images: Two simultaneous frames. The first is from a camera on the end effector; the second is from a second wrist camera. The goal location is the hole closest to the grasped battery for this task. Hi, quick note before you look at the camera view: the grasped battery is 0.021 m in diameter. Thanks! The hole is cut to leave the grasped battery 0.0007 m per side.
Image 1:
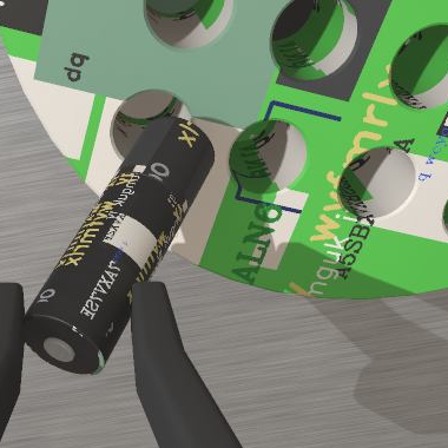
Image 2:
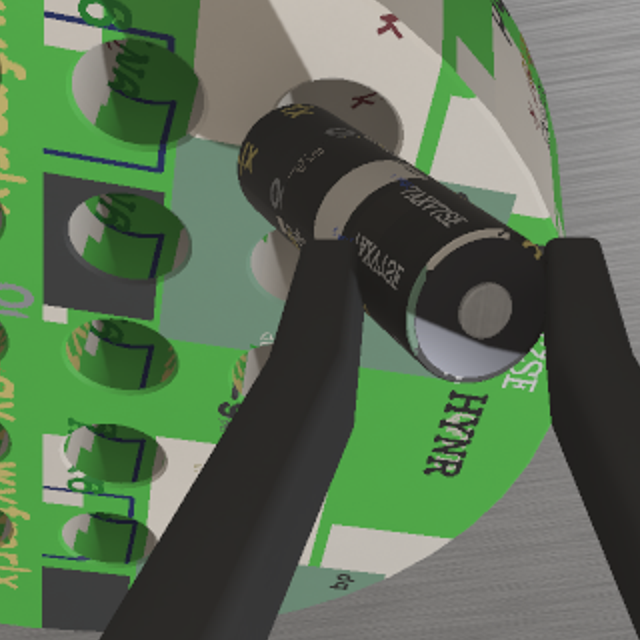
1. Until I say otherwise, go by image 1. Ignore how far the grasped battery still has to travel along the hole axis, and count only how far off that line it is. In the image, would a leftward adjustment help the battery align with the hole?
Yes
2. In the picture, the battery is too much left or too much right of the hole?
Too much right
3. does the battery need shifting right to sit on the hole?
no
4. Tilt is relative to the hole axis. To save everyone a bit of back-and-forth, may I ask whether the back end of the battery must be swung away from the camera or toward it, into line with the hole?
Toward
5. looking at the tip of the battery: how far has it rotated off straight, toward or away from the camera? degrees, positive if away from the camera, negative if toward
-13°
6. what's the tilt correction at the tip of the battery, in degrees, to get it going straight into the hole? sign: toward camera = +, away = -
-13°
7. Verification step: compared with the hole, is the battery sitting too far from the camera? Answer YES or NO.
YES
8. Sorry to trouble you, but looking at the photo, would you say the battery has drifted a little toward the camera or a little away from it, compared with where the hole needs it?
away
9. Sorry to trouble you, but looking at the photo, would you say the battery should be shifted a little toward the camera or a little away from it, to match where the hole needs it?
toward
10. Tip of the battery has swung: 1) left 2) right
2
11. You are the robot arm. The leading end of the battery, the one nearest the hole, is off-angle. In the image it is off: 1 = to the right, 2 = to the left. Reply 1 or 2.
1
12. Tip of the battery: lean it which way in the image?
Left
